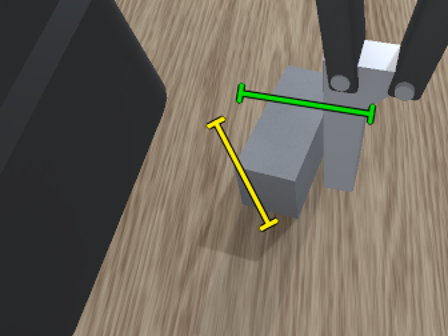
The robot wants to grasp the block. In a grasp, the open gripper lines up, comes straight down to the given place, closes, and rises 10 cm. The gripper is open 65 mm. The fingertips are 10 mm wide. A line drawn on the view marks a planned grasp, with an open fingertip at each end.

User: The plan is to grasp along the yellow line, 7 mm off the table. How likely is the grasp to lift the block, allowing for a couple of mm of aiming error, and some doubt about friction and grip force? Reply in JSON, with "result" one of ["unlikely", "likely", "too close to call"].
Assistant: {"result": "unlikely"}
